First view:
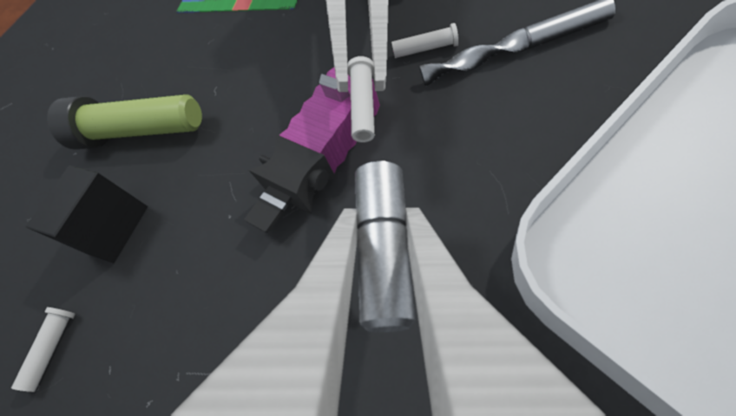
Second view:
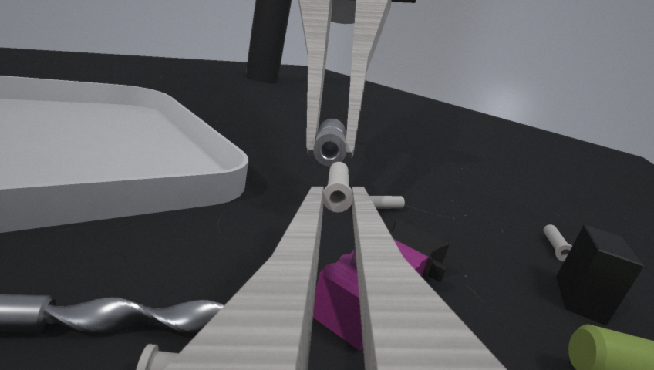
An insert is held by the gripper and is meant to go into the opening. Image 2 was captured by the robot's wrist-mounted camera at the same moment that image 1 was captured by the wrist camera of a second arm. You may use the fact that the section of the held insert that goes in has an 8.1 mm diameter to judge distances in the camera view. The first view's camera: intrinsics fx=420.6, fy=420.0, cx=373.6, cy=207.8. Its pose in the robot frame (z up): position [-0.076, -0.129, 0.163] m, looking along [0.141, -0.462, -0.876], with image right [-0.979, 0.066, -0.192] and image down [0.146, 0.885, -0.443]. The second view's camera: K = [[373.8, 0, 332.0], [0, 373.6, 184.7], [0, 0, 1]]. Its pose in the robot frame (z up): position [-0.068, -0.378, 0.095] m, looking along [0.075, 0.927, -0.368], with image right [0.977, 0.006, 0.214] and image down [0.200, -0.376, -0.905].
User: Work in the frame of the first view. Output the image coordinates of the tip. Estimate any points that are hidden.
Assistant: (363, 135)

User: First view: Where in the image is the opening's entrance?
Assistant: (378, 173)

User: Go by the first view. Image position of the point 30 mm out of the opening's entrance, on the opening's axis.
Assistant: (374, 101)

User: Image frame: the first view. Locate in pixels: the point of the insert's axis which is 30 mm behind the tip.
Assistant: (360, 72)

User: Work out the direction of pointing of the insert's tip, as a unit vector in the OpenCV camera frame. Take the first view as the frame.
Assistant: [0.04, 0.91, -0.42]

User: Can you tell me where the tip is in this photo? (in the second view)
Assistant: (338, 170)

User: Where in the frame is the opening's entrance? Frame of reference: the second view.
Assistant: (329, 150)

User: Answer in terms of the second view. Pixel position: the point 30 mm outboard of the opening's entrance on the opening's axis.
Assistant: (327, 167)

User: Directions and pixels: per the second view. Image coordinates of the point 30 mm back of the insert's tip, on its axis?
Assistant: (337, 195)

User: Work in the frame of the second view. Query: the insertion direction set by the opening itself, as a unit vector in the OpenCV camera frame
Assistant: [0.02, -0.32, 0.95]

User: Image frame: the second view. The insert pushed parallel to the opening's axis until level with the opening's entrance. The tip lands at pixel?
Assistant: (339, 160)

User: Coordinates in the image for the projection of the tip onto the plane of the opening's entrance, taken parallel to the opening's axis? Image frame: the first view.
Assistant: (365, 180)

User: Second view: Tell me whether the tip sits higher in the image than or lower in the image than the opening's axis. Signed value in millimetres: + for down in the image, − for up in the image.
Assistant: 4.8

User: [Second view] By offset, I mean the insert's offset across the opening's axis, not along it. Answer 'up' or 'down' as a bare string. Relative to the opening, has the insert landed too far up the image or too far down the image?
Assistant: down

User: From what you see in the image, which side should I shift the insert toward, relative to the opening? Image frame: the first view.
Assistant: The right

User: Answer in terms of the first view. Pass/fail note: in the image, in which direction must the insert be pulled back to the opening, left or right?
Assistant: Right
